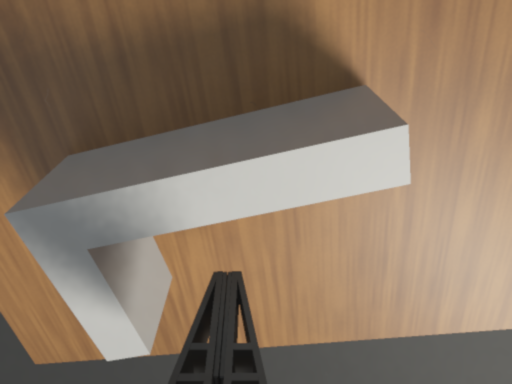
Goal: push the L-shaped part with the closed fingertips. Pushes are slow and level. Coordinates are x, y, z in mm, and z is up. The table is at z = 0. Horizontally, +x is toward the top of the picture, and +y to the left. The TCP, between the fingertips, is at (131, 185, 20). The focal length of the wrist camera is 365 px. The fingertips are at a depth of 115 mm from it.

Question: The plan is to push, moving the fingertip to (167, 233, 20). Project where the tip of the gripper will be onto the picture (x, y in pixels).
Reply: (45, 182)

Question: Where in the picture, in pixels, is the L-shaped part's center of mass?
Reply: (178, 203)

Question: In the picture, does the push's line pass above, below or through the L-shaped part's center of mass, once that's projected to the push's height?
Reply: Below it

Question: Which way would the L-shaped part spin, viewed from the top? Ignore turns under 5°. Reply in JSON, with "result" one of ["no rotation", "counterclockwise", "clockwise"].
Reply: {"result": "clockwise"}
